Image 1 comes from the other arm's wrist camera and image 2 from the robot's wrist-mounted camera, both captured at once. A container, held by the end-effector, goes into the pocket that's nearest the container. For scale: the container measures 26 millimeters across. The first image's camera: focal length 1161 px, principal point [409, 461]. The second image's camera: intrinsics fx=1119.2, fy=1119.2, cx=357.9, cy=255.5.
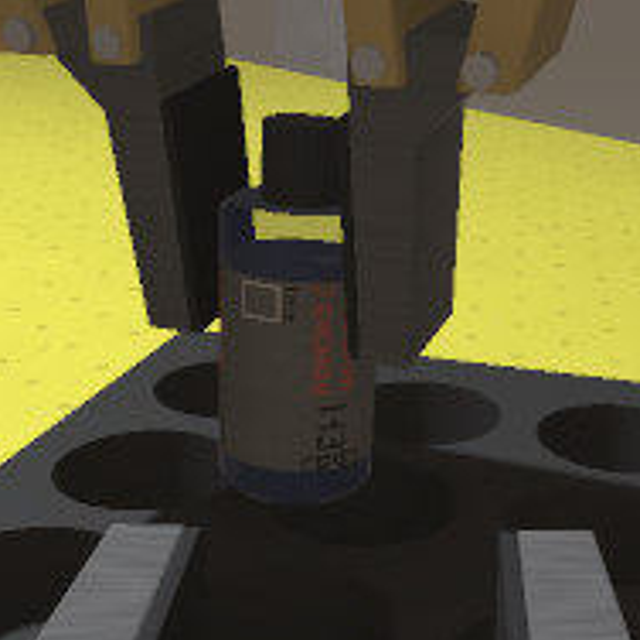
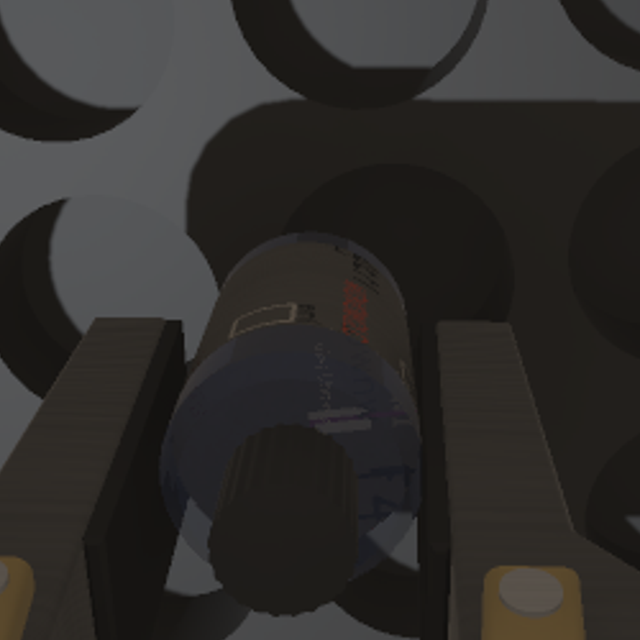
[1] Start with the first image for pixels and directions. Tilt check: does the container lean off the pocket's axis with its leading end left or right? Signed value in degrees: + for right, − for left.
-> -2
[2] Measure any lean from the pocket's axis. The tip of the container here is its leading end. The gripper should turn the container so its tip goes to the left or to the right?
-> So the tip goes to the right.
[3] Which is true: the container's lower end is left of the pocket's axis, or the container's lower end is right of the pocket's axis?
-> Left
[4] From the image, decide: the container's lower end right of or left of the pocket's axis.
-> Left
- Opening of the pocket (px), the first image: [363, 499]
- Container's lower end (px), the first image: [295, 476]
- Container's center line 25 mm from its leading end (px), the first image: [299, 340]
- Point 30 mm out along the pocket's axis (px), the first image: [366, 336]
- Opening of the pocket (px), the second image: [392, 282]
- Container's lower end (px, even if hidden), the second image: [311, 319]
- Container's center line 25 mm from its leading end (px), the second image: [302, 390]
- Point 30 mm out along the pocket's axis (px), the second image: [392, 364]
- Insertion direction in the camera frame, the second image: [0.03, -0.29, 0.96]
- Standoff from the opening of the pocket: 0.004 m
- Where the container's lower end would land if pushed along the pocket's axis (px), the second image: [313, 309]
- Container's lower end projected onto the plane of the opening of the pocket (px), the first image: [296, 497]
